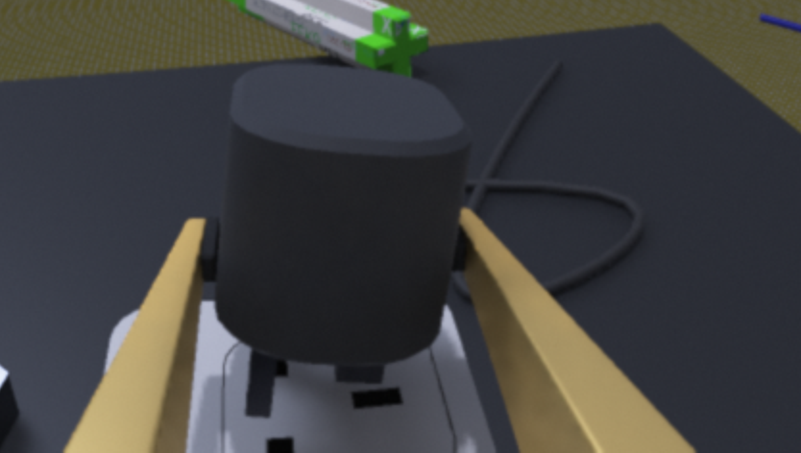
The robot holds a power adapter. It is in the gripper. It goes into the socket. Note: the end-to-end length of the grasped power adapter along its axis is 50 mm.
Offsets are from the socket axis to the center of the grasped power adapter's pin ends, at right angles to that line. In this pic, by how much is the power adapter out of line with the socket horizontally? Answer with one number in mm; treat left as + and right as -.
+3.1 mm
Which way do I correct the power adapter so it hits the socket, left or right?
right
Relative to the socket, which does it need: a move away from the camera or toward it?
toward
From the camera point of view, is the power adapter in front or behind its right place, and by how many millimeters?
Behind, 2.7 mm
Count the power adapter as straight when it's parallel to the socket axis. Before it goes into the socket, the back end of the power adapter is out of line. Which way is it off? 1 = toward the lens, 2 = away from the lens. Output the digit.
2
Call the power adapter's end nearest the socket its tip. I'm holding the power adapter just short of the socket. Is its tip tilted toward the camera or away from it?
Toward the camera.
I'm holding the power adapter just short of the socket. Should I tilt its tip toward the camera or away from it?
Away from the camera.
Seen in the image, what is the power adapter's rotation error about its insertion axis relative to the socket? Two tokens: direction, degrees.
clockwise 2
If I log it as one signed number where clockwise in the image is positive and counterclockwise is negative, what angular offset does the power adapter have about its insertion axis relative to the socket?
2°
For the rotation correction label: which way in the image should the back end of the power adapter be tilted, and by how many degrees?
Left, 9°
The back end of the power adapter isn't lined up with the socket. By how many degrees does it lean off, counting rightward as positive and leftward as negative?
+9°
